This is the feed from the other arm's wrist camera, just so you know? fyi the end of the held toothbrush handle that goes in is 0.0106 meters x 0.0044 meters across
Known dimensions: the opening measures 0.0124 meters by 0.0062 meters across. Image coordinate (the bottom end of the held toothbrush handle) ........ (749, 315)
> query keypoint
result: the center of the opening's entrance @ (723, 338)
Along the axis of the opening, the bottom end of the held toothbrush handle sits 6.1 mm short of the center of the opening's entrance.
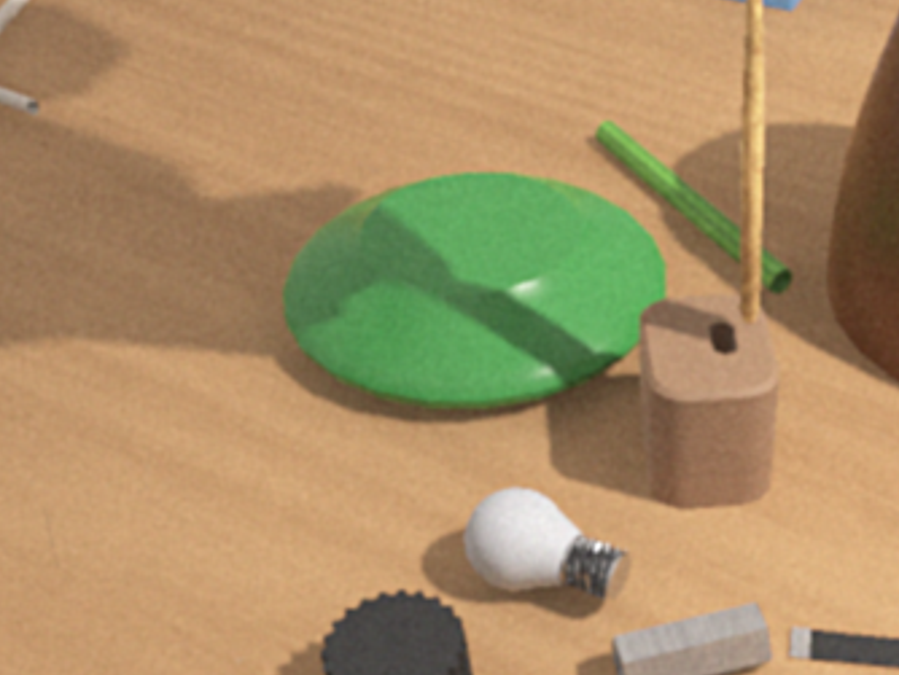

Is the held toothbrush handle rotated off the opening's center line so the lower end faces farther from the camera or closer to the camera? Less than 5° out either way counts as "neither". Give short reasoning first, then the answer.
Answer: Lower end at (749, 315)
50 mm back along its center line: (752, 116)
If it were straight, that would be at (760, 115)
The difference has a component of 0.7 px closer to the camera
At about 2.44 px/mm, that's 0.7 / 2.44 = 0.3 mm
Its tail end leans asin(0.3 / 50) = 0° that way
Answer: neither
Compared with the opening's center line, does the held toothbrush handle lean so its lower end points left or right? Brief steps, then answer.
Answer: Lower end at (749, 315)
50 mm back along its center line: (752, 116)
If it were straight, that would be at (760, 115)
The difference has a component of 7.8 px left
At about 4.94 px/mm, that's 7.8 / 4.94 = 1.6 mm
Its tail end leans asin(1.6 / 50) = 2° that way, so its lower end points right
Answer: right
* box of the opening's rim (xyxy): [708, 322, 738, 354]
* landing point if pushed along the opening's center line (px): (748, 337)
